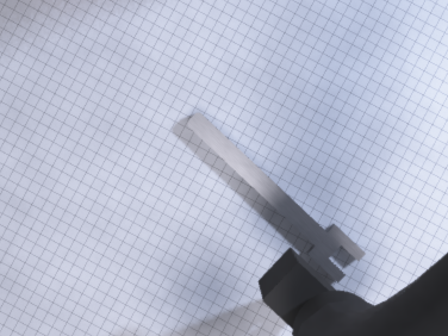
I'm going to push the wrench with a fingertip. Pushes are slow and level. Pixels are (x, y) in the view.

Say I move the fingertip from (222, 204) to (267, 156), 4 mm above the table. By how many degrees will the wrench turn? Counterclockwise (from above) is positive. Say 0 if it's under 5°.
-22
